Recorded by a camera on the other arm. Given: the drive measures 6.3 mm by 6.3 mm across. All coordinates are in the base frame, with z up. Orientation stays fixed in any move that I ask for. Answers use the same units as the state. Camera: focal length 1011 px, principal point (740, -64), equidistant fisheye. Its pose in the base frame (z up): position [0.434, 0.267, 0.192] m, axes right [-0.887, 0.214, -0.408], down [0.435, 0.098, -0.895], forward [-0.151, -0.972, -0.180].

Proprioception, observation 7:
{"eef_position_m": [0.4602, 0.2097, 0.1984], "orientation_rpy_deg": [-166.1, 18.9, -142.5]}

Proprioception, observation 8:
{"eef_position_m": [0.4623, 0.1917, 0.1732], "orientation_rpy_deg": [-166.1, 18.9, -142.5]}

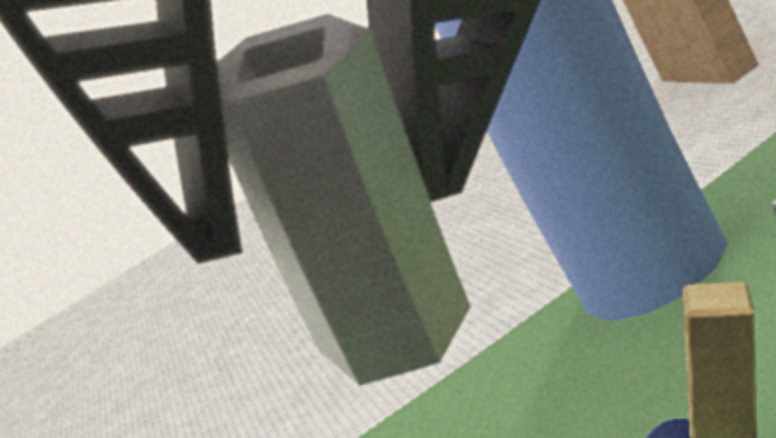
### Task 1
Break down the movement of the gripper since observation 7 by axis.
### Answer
[0.0021, -0.0180, -0.0252]
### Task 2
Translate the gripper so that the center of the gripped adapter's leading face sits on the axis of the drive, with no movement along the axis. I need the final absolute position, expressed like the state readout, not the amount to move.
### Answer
[0.4357, 0.1854, 0.1617]
